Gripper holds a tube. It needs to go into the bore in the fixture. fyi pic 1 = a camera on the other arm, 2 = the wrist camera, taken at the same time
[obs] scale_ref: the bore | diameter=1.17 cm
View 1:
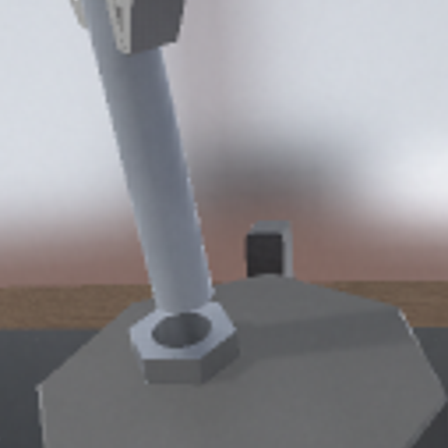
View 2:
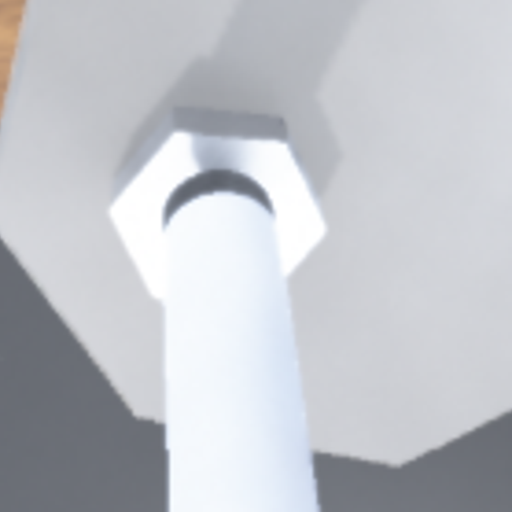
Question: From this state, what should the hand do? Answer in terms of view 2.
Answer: Tilt the tube's back end 2° nearer to the camera, pivoting on its leading end. Shift the tube 2 mm further from the camera. Then push it straight in.
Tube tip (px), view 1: (184, 295)
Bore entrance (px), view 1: (181, 329)
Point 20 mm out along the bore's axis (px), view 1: (164, 240)
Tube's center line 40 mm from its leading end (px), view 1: (141, 107)
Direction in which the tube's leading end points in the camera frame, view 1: [0.23, 0.74, 0.64]
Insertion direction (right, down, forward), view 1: [0.20, 0.76, 0.62]
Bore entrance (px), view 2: (218, 220)
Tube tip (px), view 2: (221, 243)
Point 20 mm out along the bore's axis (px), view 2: (224, 334)
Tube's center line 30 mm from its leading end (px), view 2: (239, 451)
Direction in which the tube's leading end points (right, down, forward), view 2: [-0.09, -0.44, 0.89]
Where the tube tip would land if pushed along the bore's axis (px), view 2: (219, 206)
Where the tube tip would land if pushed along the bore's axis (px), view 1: (189, 327)
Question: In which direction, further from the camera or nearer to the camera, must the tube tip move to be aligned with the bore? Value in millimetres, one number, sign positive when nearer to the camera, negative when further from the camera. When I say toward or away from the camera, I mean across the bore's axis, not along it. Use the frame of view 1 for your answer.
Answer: 0
